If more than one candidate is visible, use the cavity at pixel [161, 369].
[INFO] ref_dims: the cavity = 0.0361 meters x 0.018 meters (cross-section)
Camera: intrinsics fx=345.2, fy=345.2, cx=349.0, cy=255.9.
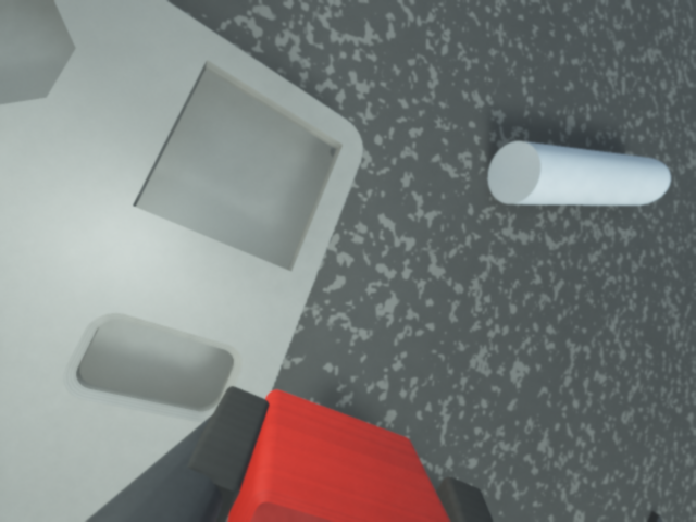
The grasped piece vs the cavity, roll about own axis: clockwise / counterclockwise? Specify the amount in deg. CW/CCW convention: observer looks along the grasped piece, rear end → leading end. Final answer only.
1° clockwise
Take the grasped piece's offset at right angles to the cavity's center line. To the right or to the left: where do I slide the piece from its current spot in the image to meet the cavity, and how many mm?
To the left, 27.0 mm
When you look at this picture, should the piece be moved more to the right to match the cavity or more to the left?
left
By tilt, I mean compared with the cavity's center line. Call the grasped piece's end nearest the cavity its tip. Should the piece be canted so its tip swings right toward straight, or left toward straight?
Left
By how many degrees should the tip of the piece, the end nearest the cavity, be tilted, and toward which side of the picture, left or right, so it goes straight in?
19° to the left
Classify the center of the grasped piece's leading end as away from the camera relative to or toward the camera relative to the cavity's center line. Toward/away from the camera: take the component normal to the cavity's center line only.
Away
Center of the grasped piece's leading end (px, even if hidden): (331, 441)
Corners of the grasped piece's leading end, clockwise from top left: (273, 390), (408, 440), (383, 487), (248, 442)
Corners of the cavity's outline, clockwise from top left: (101, 316), (240, 355), (214, 417), (66, 387)
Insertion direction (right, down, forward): [-0.44, 0.01, 0.90]
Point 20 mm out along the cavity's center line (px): (157, 396)
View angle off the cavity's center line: 16°
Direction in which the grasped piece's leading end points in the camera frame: [-0.15, -0.13, 0.98]
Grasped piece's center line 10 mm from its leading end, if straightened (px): (354, 469)
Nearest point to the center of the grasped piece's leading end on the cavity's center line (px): (149, 450)
